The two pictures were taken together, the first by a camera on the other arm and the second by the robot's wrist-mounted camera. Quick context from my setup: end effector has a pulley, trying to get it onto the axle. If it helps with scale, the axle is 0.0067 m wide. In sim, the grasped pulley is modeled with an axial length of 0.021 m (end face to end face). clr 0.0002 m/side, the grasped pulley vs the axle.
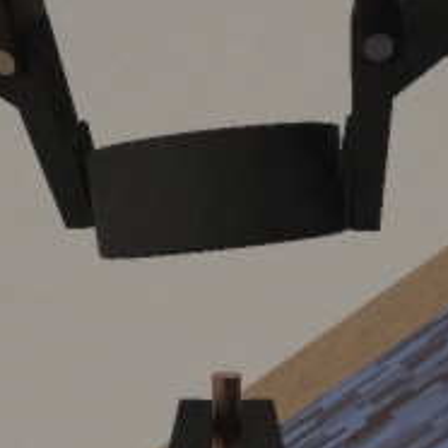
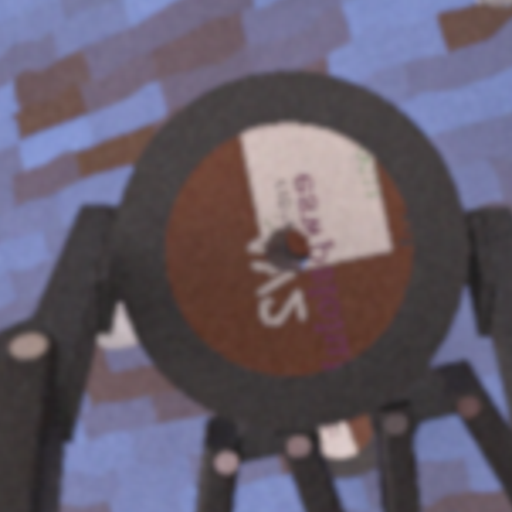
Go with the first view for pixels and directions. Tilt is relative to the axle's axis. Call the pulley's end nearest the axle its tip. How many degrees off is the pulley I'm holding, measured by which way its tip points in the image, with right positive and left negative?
6°
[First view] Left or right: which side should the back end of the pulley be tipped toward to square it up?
Right
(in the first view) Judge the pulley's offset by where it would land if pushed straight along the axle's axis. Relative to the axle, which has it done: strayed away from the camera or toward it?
toward
